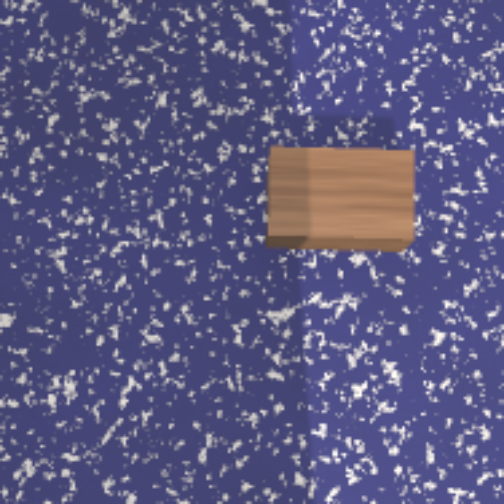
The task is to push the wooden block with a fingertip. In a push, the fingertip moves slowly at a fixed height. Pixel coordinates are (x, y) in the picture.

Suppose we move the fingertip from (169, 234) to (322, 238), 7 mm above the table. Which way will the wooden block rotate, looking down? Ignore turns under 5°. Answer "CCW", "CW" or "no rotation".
CCW
